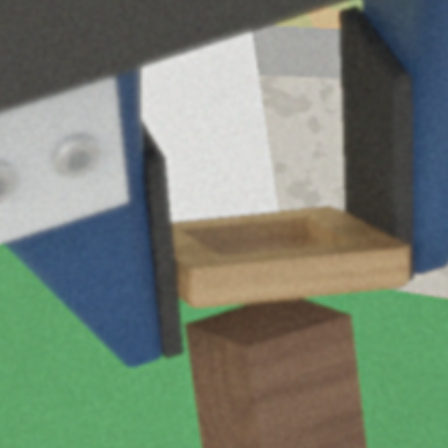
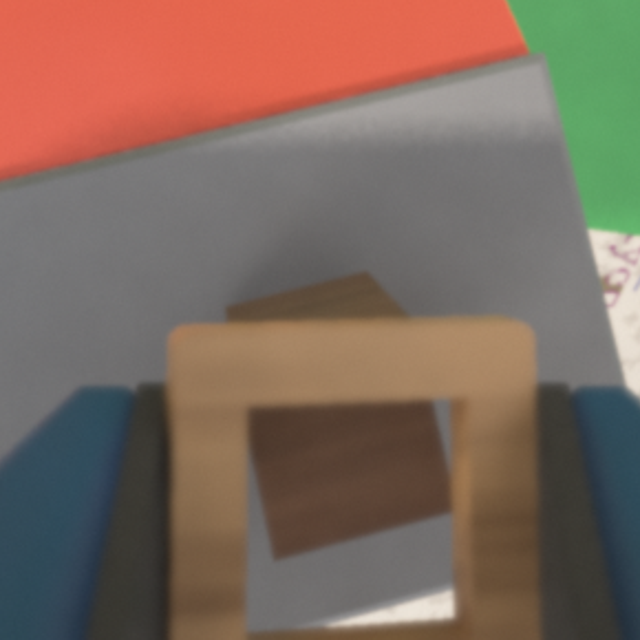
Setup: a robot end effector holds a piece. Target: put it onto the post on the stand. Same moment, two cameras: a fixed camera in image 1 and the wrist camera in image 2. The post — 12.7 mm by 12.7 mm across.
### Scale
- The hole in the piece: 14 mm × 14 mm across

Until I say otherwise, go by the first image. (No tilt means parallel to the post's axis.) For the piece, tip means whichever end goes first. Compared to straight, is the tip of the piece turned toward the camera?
Yes

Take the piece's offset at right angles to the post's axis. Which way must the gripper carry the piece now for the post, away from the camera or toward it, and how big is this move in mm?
Away from the camera, 2.9 mm.

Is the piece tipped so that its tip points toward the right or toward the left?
Its tip points toward the left.

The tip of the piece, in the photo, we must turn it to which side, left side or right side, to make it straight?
right

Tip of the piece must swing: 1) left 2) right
2
